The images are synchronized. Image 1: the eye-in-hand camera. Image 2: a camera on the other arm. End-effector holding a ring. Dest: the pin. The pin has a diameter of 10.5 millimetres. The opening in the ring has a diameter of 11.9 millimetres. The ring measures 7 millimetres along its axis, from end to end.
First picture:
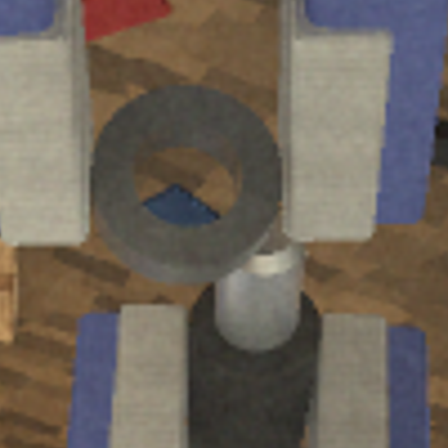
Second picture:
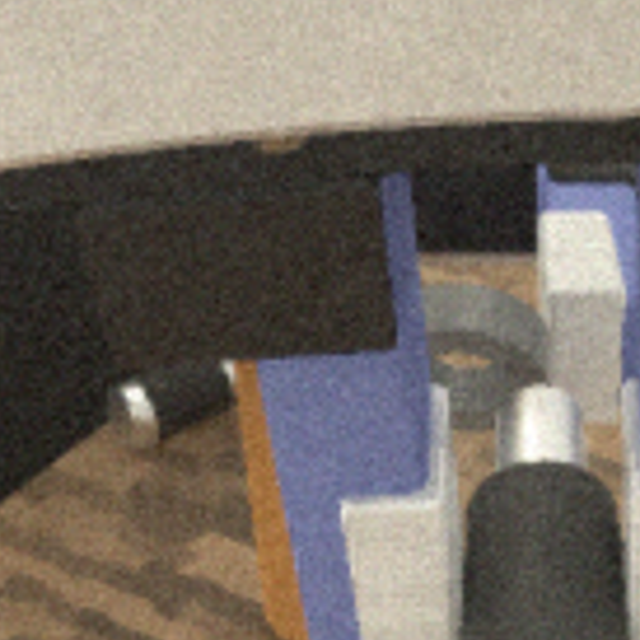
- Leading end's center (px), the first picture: (182, 196)
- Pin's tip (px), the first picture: (263, 229)
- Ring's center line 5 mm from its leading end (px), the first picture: (186, 181)
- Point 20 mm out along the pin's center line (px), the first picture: (272, 115)
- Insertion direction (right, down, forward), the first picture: [0.07, 0.50, 0.86]
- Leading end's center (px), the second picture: (461, 383)
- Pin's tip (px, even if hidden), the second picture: (539, 415)
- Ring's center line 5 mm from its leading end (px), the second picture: (464, 352)
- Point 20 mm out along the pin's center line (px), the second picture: (536, 328)
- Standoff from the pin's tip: 6.5 mm
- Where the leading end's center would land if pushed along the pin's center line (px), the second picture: (460, 413)
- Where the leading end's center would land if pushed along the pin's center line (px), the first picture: (182, 230)

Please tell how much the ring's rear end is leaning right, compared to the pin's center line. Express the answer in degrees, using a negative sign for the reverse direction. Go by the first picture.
5

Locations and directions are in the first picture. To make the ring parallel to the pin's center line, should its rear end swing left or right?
Left

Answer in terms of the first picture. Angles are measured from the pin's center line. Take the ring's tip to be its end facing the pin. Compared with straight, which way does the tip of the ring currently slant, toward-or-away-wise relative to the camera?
Away from the camera

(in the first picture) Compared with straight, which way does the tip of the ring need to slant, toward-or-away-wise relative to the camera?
Toward the camera
